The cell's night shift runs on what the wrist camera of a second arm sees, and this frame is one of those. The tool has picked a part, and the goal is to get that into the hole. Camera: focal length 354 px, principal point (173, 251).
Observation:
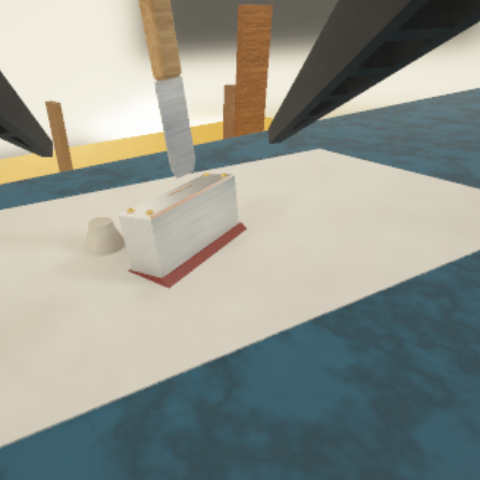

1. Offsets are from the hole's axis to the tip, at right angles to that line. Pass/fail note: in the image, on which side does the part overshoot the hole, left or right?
Right
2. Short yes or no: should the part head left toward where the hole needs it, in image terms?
Yes
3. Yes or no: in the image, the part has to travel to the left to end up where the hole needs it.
Yes
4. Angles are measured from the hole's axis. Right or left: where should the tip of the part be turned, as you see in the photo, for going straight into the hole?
left
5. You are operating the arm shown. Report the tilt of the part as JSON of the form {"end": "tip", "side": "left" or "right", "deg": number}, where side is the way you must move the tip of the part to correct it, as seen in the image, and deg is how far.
{"end": "tip", "side": "left", "deg": 2}
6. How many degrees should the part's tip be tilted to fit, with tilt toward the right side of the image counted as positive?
-2°
